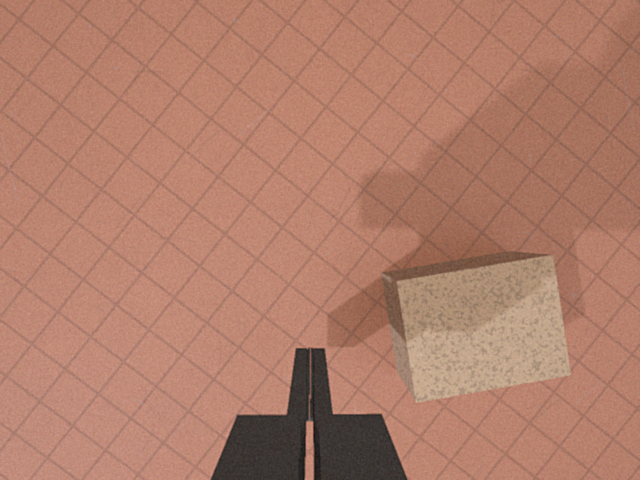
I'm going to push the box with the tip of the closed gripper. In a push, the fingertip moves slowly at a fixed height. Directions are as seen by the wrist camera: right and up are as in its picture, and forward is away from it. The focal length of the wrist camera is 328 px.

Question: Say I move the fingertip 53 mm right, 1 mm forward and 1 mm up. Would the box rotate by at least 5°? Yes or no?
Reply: Yes

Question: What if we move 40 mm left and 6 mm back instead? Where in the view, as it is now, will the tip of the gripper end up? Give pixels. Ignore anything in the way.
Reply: (206, 371)
